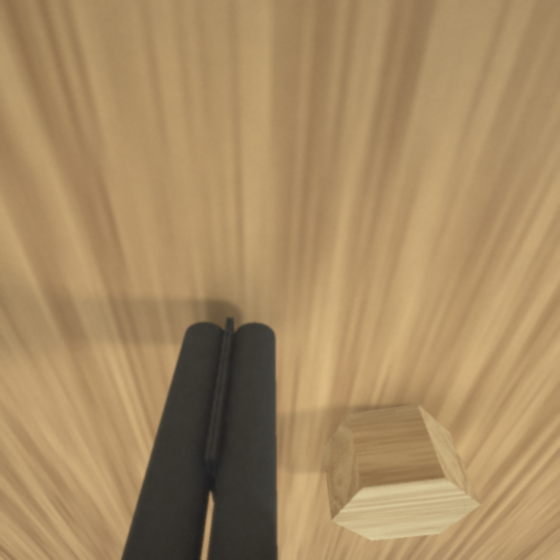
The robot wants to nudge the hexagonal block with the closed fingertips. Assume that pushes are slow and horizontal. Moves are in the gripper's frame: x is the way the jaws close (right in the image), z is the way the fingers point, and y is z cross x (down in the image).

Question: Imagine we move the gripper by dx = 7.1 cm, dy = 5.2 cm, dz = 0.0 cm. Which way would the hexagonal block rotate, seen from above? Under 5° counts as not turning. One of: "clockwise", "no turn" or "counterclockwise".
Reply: clockwise

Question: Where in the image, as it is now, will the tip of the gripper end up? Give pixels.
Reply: (438, 445)

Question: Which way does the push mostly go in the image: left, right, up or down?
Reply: right

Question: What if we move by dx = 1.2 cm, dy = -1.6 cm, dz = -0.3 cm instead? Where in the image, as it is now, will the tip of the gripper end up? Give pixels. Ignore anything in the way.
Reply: (276, 301)

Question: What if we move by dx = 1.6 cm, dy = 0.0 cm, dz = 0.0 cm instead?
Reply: (289, 341)
